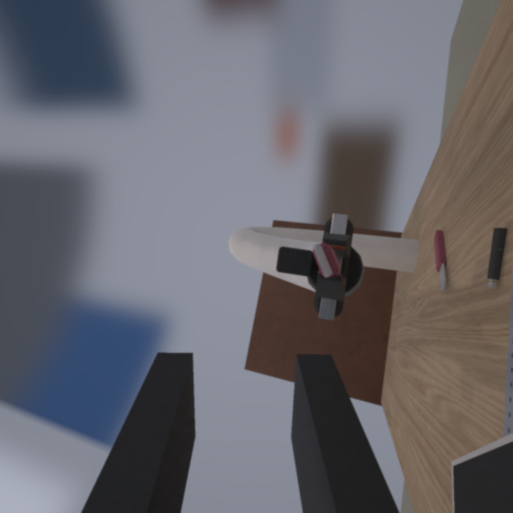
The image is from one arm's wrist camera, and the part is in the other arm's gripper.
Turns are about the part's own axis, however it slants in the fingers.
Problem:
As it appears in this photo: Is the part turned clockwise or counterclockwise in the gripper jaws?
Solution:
Counterclockwise
